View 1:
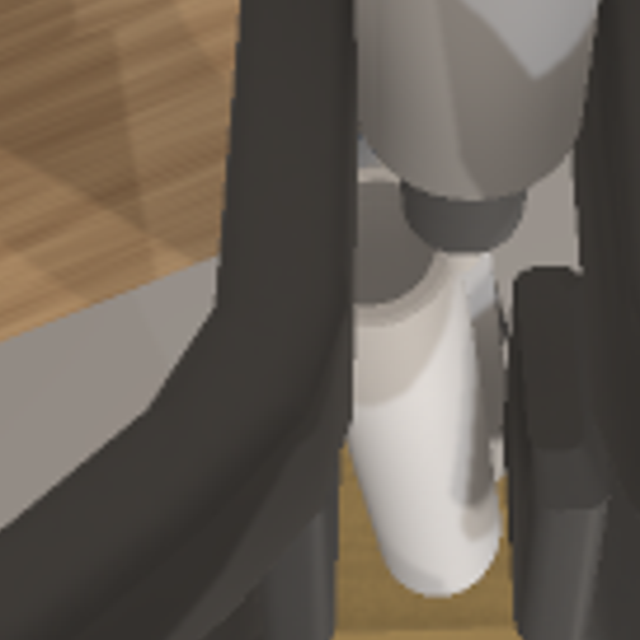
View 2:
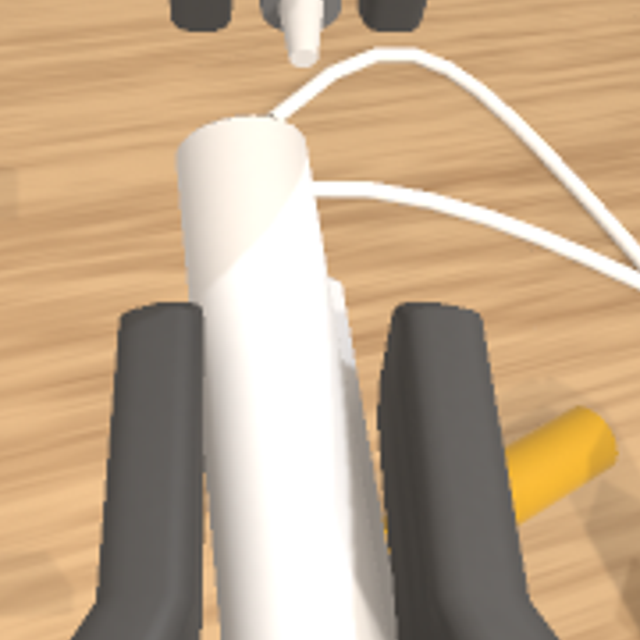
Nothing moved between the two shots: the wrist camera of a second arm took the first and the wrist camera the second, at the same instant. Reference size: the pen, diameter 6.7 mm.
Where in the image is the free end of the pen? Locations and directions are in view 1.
(459, 253)

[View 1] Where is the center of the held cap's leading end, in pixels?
(373, 240)

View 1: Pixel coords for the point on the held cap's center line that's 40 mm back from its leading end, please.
(434, 503)

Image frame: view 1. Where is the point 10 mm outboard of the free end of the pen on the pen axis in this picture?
(453, 352)

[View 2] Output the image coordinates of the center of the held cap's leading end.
(240, 149)

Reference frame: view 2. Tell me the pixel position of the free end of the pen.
(303, 58)

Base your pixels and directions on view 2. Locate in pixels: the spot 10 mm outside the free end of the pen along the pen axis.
(308, 174)

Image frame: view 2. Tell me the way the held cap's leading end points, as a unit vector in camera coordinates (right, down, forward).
[-0.11, -0.84, 0.52]

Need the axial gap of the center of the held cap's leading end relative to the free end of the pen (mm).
5.2 mm

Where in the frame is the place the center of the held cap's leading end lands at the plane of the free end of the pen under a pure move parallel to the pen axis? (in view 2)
(240, 92)

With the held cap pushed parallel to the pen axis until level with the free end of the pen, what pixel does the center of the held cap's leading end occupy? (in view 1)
(373, 187)

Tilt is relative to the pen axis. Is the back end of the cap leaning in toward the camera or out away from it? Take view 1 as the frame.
away

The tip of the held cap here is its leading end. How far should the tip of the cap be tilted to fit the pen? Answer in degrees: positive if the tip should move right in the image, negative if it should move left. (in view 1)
+6.2°

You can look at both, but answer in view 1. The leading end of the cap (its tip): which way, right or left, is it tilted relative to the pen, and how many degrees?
Left, 6.2°

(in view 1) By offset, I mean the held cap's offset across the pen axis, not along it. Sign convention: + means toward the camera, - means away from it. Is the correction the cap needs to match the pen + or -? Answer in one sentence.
The correction is +.

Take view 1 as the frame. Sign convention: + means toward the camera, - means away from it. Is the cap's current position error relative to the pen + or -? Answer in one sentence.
The error is -.

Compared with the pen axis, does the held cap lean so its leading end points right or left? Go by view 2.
Left

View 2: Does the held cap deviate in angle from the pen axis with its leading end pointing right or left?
Left

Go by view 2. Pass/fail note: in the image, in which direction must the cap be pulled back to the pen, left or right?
Right

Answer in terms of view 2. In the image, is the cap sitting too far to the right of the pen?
No
